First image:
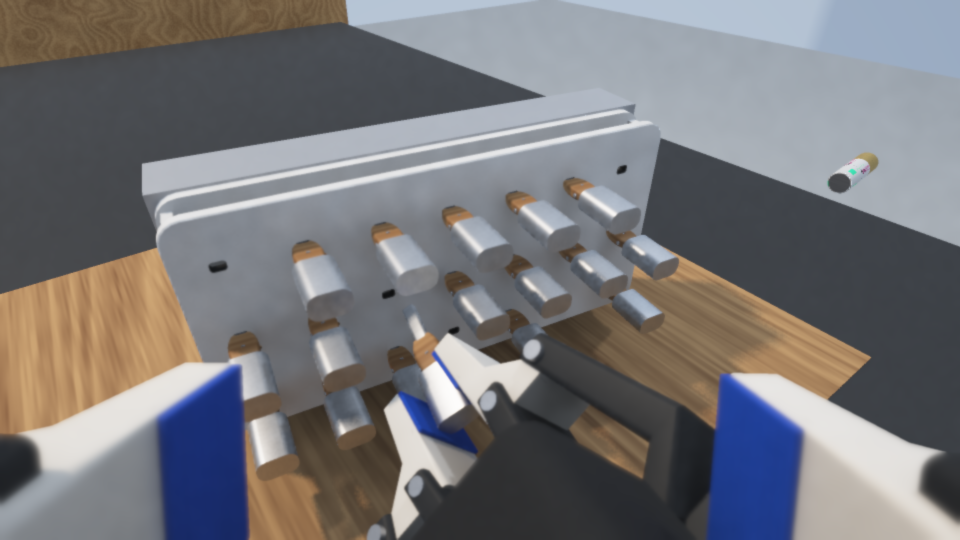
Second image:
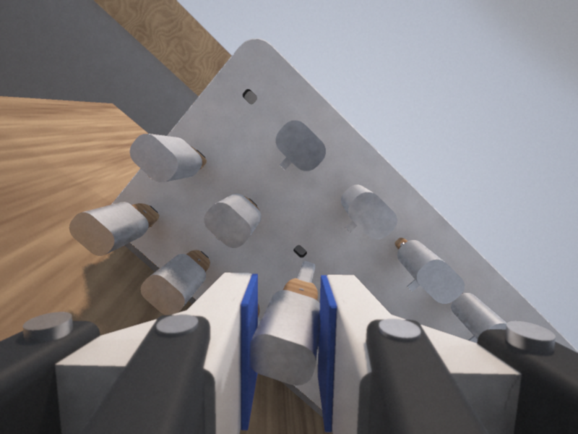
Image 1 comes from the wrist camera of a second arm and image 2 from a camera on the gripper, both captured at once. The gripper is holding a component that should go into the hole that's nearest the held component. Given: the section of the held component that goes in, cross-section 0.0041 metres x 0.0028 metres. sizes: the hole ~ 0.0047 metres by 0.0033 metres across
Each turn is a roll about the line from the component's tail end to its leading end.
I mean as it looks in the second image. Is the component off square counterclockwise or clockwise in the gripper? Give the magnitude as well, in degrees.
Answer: 13° clockwise

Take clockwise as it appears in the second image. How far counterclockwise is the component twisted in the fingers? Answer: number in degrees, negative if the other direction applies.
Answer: -13

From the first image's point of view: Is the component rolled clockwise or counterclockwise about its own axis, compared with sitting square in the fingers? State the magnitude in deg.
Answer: 13° clockwise

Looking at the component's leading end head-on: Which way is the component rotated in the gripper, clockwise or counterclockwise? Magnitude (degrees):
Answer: 13° counterclockwise
